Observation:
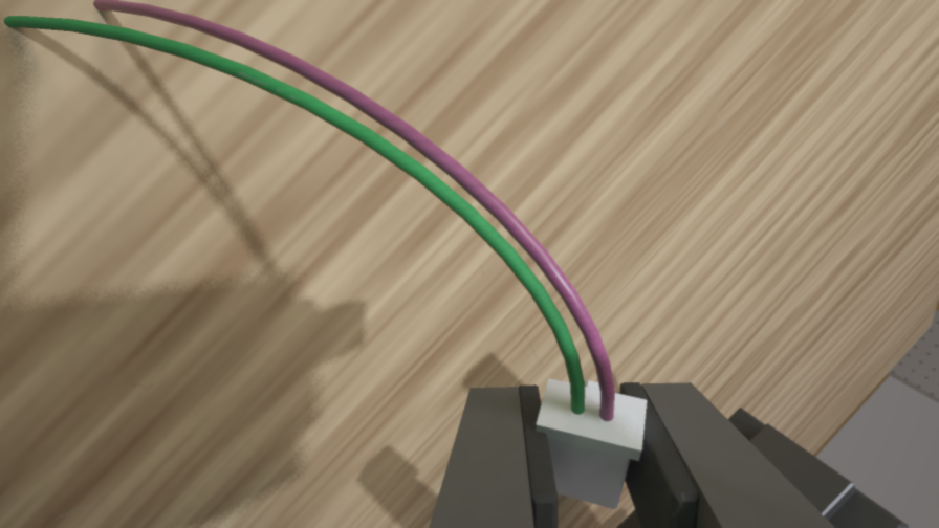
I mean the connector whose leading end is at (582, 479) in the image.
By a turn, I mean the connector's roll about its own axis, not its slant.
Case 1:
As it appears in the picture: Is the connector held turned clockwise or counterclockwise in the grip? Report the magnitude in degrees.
18° clockwise
